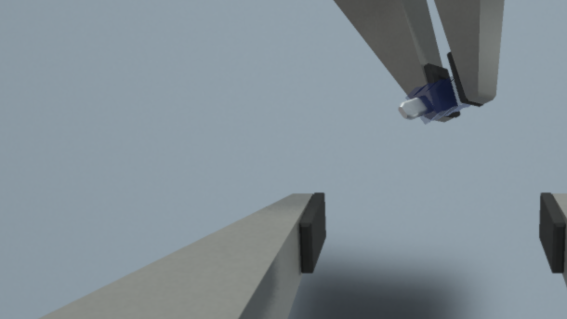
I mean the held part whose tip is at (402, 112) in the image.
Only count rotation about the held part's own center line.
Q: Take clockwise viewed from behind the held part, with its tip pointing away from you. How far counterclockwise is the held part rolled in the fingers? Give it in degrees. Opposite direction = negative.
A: -14
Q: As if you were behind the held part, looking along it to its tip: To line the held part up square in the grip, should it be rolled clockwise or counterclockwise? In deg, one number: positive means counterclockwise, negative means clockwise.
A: 14
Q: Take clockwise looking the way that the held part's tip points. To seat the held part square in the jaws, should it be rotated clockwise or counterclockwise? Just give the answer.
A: counterclockwise
